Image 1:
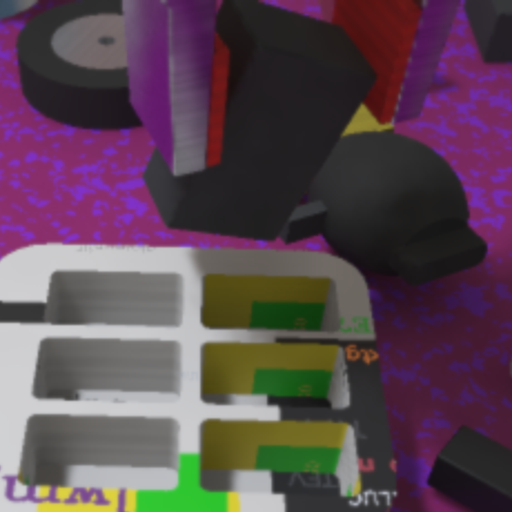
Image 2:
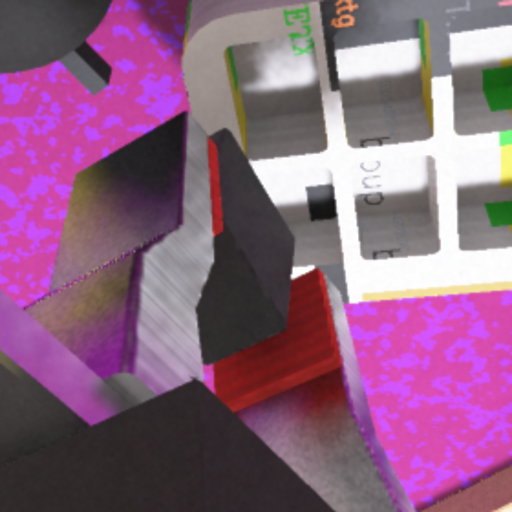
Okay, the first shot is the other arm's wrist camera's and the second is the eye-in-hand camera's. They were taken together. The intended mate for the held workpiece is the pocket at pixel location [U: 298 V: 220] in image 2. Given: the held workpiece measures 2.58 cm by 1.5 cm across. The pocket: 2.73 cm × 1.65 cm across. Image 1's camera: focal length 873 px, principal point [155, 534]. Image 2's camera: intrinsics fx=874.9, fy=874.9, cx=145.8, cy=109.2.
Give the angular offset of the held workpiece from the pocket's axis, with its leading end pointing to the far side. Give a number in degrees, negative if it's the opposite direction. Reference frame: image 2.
23
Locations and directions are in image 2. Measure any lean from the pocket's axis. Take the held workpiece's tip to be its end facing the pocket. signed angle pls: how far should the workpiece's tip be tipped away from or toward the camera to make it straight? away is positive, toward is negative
-23°
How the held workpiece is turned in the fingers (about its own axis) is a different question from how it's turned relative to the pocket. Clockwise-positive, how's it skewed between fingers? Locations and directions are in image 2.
+3°
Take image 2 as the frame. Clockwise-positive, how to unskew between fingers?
-3°
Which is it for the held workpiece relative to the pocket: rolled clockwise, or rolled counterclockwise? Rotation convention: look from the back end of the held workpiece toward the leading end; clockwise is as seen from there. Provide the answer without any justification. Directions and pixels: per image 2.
counterclockwise
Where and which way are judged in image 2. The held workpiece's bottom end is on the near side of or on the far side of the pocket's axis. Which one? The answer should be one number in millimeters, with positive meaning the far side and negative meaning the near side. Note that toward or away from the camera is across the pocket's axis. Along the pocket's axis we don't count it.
-16.4
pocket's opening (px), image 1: [115, 298]
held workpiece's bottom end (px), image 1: [208, 210]
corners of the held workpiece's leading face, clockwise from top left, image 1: [142, 177], [247, 194], [273, 242], [166, 228]
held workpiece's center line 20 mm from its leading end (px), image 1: [258, 119]
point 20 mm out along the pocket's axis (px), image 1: [111, 210]
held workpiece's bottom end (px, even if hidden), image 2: [228, 202]
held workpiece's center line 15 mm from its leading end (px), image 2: [218, 230]
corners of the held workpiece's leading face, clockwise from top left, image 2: [163, 163], [226, 128], [294, 241], [229, 273]
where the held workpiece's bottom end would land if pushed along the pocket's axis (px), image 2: [229, 160]
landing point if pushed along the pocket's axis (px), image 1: [205, 263]
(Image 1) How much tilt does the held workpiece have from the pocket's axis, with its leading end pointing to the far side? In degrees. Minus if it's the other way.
-1
